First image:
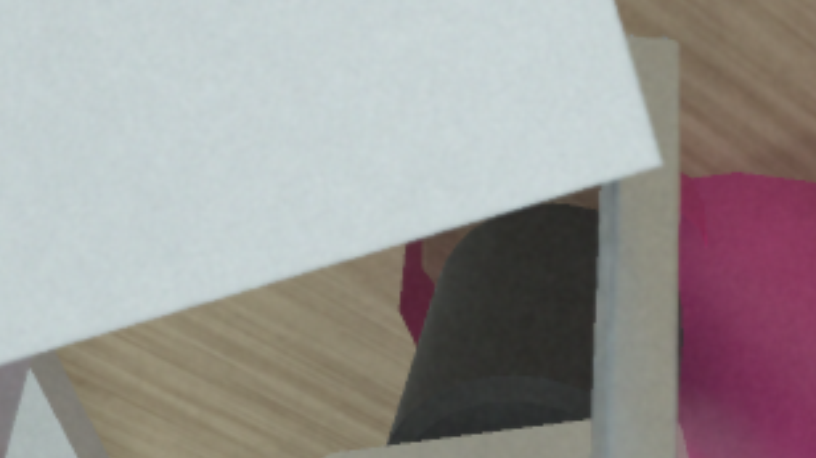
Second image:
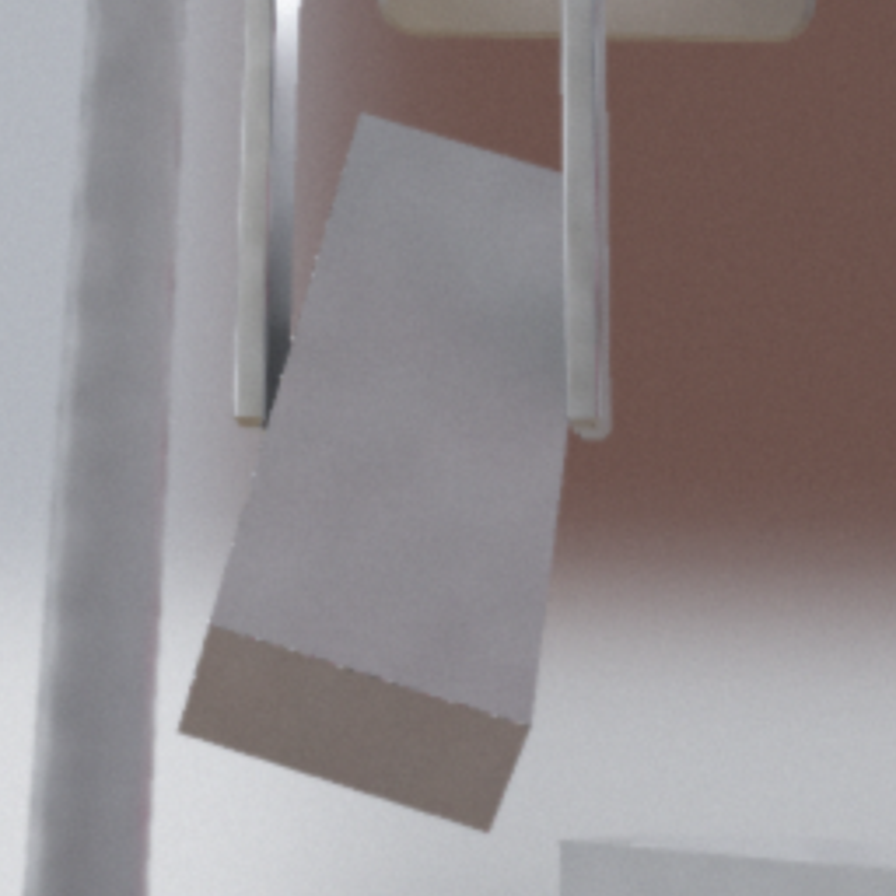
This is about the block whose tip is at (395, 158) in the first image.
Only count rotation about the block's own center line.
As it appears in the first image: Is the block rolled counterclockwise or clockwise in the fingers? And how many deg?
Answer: counterclockwise, 21 degrees

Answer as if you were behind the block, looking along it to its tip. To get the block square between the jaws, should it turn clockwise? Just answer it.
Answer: yes

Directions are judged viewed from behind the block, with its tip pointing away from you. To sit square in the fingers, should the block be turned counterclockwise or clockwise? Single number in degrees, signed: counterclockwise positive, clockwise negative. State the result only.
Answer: -21

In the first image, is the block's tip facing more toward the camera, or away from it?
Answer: away

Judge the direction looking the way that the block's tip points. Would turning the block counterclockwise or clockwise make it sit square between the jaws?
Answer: clockwise
